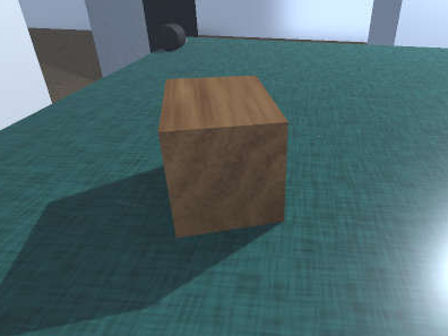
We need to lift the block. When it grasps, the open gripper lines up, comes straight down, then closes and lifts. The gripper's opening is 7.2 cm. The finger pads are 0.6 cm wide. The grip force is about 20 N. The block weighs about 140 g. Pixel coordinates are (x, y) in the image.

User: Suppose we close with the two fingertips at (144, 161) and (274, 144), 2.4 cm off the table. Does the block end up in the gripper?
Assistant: Yes
